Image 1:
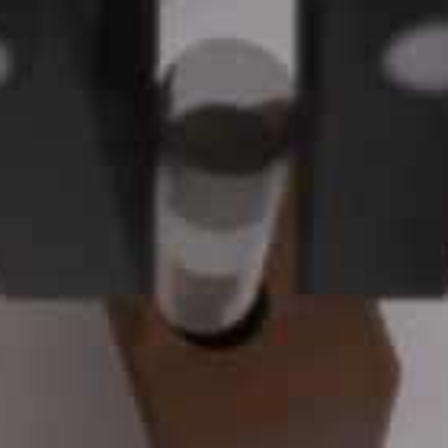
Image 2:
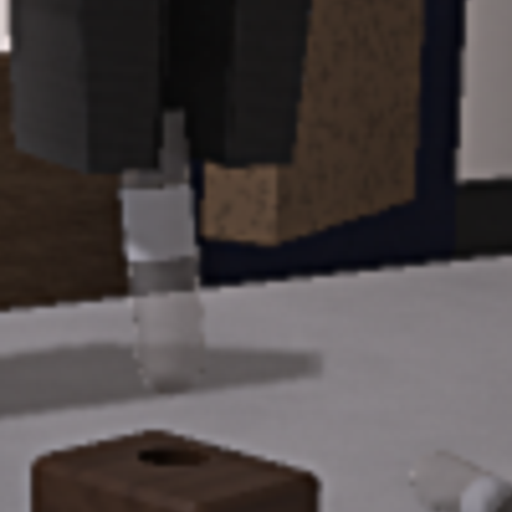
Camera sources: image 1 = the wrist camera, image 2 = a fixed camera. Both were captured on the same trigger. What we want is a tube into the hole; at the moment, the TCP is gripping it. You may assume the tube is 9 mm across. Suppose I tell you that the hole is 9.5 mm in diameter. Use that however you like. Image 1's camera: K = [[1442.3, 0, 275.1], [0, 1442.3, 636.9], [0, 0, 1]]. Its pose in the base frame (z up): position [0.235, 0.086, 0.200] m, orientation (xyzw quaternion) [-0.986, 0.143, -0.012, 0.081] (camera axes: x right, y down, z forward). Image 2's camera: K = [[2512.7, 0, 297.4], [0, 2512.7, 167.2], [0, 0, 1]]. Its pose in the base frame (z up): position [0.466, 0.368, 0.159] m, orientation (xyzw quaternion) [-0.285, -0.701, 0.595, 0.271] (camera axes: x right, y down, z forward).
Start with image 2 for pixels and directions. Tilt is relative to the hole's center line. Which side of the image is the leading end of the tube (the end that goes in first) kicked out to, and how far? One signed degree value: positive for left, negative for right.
-7°

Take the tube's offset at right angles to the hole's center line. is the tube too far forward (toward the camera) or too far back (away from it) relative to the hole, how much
too far back, 2.6 mm

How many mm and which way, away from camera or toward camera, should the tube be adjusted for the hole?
2.6 mm toward the camera.

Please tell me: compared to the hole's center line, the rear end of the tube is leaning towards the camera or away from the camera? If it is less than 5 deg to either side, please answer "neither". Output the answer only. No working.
neither
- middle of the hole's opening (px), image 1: (218, 302)
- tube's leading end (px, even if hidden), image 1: (201, 293)
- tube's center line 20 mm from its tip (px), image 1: (214, 209)
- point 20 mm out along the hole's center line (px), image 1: (208, 204)
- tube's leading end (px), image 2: (174, 394)
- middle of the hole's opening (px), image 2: (173, 457)
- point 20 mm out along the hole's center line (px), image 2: (178, 307)
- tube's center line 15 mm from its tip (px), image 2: (164, 281)
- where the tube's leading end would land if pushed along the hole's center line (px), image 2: (172, 452)
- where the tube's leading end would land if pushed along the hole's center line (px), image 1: (206, 327)

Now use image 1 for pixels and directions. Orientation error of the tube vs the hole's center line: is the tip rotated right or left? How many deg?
5 deg left

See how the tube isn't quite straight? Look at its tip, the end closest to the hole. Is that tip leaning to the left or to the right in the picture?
Left

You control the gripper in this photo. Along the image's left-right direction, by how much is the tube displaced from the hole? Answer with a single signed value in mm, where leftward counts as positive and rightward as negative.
+1.3 mm

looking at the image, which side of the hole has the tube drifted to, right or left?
left
